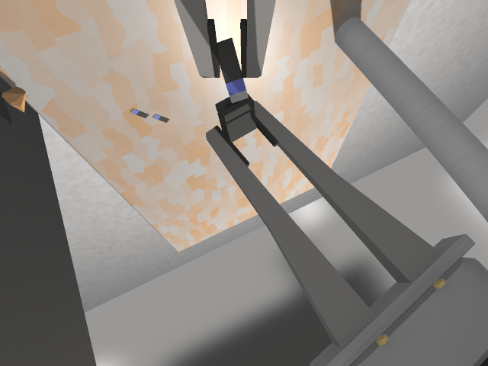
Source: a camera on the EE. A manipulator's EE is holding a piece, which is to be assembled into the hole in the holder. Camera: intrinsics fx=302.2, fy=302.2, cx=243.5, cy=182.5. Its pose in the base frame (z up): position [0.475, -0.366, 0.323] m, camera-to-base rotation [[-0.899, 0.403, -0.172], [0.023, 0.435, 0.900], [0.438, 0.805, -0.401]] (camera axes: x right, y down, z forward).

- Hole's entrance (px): (234, 101)
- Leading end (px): (239, 100)
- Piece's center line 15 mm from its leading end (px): (231, 69)
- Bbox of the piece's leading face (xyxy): [231, 96, 248, 103]
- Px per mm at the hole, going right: 2.1
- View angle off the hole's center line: 43°
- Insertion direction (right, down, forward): [0.10, 0.45, 0.89]
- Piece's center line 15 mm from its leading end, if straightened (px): (236, 75)
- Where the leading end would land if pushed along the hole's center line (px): (240, 101)
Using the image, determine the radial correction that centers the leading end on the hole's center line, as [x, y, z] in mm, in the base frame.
[2.5, 0.2, -1.3]
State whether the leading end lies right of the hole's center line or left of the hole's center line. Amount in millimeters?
3 mm right
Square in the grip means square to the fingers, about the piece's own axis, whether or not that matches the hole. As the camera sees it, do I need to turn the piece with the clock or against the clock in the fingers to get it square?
with
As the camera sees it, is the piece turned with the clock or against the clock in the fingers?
against
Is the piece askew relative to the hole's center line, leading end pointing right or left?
Right
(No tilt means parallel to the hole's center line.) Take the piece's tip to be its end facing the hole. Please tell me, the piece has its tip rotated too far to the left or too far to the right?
Too far to the right.
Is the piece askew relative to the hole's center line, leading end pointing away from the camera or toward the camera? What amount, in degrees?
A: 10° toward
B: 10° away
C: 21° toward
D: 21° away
C
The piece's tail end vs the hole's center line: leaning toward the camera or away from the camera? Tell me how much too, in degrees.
21° away
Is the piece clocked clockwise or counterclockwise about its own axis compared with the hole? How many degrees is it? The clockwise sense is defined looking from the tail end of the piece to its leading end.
16° clockwise
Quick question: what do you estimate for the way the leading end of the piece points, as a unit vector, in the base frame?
[-0.05, 0.90, 0.42]
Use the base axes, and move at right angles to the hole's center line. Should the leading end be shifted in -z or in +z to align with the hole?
-z
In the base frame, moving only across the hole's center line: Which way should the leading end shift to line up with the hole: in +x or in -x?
+x
